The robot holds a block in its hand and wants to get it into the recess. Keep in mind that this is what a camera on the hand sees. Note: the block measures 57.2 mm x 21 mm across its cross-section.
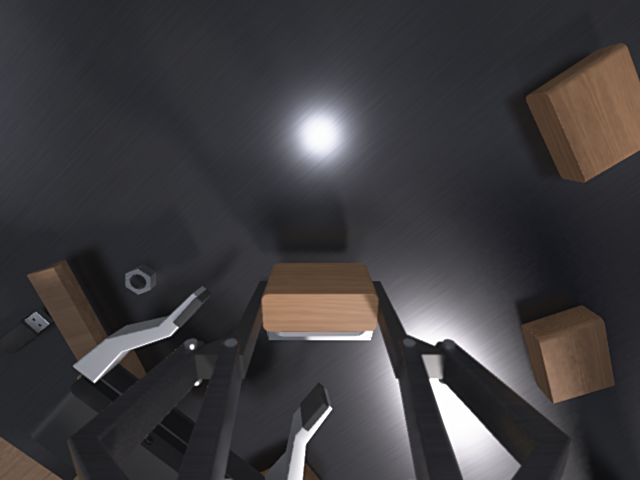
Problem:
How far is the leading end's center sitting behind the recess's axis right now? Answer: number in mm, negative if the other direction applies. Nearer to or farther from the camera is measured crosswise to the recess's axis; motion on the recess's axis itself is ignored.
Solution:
-34.0
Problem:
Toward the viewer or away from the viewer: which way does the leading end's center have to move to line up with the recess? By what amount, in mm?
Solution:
34.0 mm away
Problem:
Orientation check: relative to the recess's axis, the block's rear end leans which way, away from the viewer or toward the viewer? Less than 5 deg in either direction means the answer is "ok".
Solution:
ok
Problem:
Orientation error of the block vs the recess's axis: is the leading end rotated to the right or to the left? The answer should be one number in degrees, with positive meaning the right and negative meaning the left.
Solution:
0
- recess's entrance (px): (319, 318)
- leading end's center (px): (319, 278)
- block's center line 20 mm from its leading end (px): (319, 293)
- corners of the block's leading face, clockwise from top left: (272, 262), (367, 262), (366, 294), (273, 294)
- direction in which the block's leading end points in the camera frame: [0.00, -0.30, 0.95]
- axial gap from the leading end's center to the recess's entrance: 11.7 mm
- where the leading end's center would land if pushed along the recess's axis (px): (319, 271)
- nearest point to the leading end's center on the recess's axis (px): (319, 327)
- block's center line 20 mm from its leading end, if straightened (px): (319, 293)
